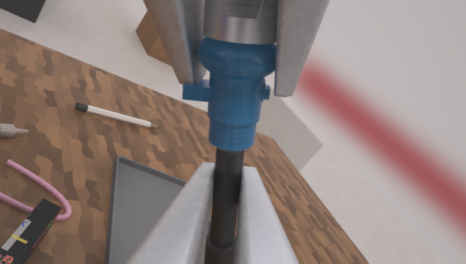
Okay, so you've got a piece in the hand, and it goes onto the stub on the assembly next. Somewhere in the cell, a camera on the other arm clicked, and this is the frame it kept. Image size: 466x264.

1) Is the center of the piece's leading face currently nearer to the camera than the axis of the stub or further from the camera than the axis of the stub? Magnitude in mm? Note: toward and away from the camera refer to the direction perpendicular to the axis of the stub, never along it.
8.0 mm nearer
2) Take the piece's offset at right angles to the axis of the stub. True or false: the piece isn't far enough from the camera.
True
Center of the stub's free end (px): (230, 146)
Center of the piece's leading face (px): (231, 140)
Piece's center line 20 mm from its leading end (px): (236, 83)
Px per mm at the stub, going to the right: 2.7
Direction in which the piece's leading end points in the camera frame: [-0.09, 0.91, 0.41]
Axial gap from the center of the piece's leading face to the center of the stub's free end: 6.1 mm
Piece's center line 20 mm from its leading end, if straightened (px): (236, 83)
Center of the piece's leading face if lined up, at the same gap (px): (232, 131)
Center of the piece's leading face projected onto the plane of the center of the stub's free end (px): (229, 156)
